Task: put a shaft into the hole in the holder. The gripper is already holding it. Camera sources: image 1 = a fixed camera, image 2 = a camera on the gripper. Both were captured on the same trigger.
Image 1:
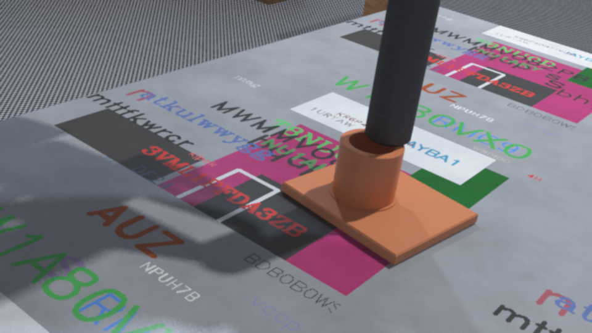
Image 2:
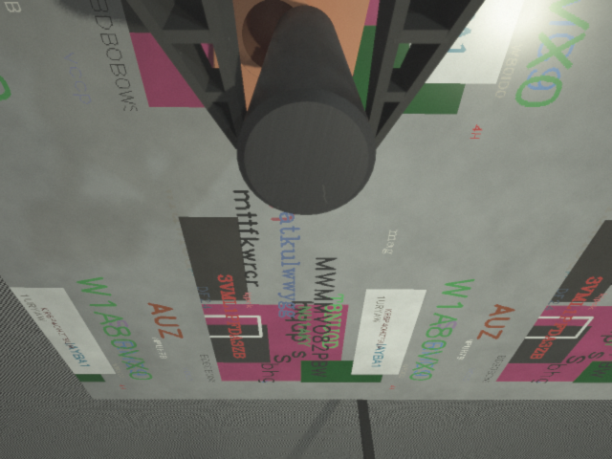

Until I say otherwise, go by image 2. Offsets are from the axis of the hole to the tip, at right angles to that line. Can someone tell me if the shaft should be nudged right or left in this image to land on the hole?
It should be nudged left.

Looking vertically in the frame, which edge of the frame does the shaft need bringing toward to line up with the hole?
The top edge

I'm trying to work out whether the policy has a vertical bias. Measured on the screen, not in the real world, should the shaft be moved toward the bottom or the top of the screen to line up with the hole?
Top

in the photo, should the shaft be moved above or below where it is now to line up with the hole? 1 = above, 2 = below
1
